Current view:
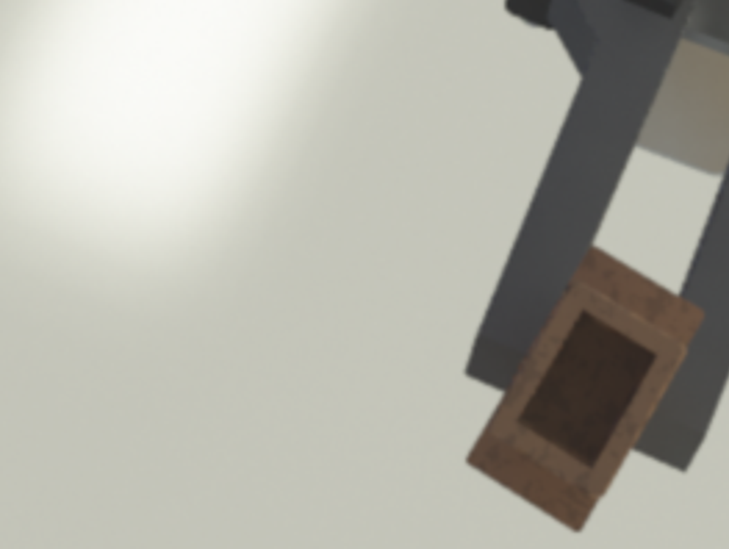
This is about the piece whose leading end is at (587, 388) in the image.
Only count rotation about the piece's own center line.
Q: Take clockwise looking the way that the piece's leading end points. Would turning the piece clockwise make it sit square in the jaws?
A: yes

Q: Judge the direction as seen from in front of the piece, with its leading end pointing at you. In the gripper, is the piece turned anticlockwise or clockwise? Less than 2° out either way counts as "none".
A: clockwise

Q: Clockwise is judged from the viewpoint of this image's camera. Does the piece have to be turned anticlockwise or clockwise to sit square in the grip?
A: anticlockwise

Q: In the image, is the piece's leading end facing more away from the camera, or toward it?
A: toward
